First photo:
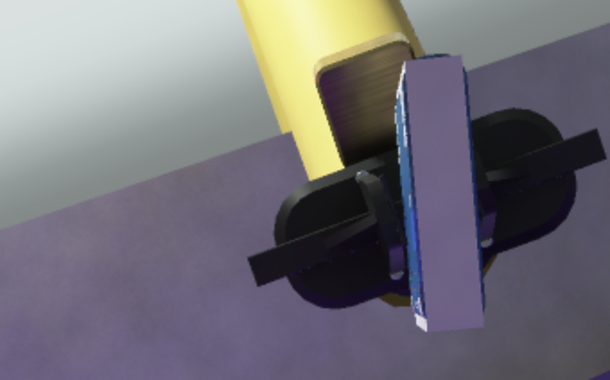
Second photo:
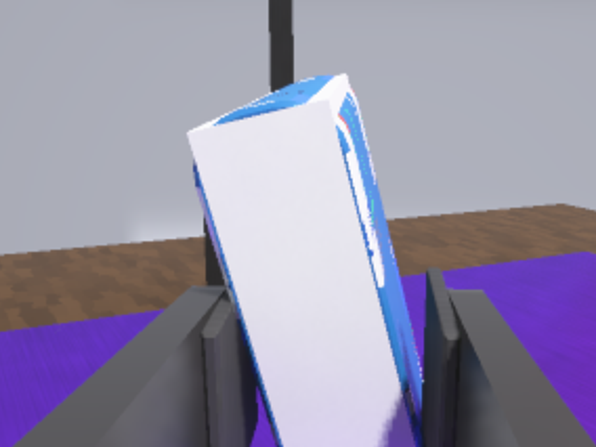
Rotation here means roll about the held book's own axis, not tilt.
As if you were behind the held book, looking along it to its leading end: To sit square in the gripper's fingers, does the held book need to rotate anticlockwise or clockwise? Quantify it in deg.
14 deg clockwise
